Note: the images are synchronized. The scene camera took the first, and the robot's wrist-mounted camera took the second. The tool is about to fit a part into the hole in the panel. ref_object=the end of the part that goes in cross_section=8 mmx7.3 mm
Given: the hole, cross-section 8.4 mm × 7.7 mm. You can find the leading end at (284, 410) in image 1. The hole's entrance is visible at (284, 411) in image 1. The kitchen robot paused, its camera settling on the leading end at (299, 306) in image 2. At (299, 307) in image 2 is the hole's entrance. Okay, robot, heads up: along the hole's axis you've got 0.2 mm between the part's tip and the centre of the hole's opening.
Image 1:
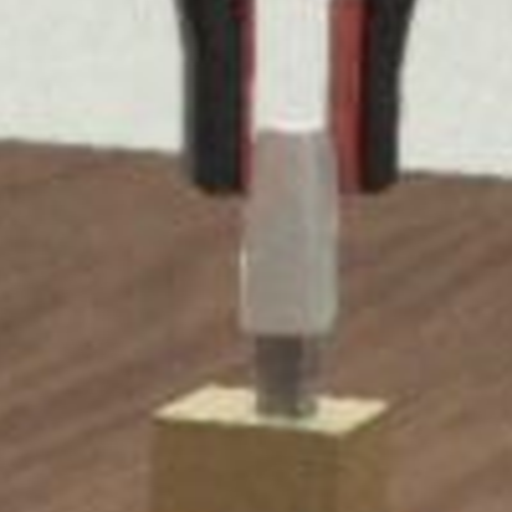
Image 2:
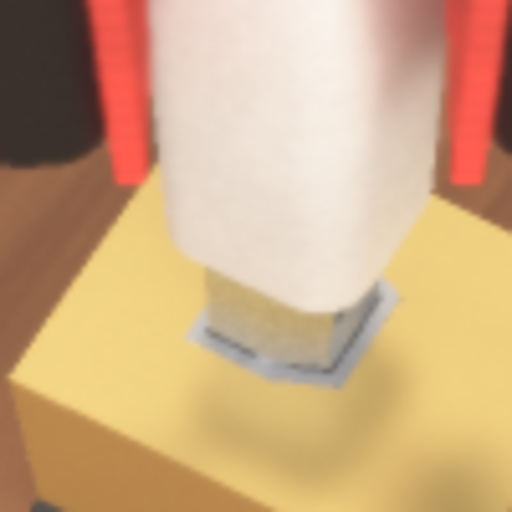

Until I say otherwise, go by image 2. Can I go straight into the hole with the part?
Yes. It's lined up and straight, so push it straight in.

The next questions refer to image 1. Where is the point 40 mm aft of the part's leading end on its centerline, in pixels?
(292, 135)

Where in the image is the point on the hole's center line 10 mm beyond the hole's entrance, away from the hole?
(286, 343)

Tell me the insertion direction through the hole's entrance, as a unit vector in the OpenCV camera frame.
[-0.01, 0.96, 0.26]

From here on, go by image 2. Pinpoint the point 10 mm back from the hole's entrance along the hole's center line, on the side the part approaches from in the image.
(299, 224)

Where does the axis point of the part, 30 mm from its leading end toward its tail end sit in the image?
(299, 24)

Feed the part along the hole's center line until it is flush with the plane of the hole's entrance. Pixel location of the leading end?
(299, 307)

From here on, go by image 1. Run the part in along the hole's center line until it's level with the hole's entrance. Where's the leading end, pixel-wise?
(284, 411)
